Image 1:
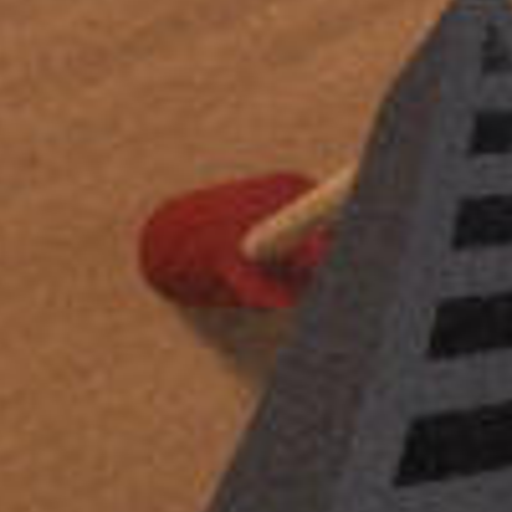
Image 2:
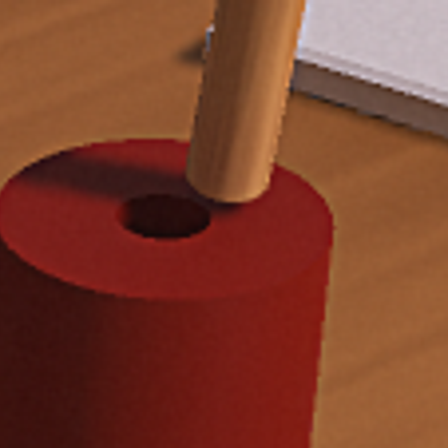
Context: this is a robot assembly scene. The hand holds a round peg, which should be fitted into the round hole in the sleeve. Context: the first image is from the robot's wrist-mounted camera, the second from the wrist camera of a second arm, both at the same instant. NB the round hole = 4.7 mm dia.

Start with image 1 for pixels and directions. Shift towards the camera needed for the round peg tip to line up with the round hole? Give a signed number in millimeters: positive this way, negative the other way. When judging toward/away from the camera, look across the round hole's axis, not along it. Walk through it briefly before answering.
Image 1: tip at (260,245), round hole at (281,240)
Image 2: tip at (226,174), round hole at (163,216)
Let g be the gap along the axis, d the offset away from image 1's camera, and s the offset downward in image 1
s ≈ 0.4 mm
In image 1 it looks -2.5 mm out along the axis: 0.42 g + 0.91 d = -2.5
In image 2 it looks 2.2 mm out along the axis: 0.89 g - 0.18 d + 0.41 s = 2.2
Solving: g = 1.6 mm, d = -3.5 mm
So: -3.5
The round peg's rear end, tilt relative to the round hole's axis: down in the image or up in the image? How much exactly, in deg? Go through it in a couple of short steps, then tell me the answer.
Tip at (260,245)
20 mm back along its center line: (335,198)
If it were straight, that would be at (341,235)
The difference has a component of 38.2 px up in the image
At about 9.46 px/mm, that's 38.2 / 9.46 = 4.0 mm
Its rear end leans asin(4.0 / 20) = 12° that way, so its tip points down in the image
So: Up, 12 deg
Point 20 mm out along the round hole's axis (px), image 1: (364,229)
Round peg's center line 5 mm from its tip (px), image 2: (243,89)
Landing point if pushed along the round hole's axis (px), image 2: (224,203)
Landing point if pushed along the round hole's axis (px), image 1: (254,246)
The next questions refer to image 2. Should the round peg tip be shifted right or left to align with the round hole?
Left
